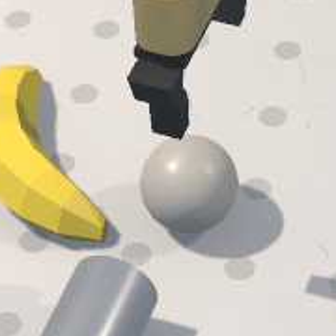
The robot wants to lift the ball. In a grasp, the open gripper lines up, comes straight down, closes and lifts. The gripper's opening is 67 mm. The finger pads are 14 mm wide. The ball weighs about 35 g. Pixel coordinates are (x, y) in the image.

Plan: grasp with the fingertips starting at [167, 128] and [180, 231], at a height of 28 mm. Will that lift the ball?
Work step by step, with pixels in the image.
Way in: clear.
The fingers overlap it by 20 mm from their tips.
Width at the pads: 46 mm
Once gripped, the pads press on it about 10° from head-on.
Weight: about 35 g
Center of mass: [189, 183], 7 mm horizontally from the middle of where it's gripped
The pads can hold that.
Answer: Yes.
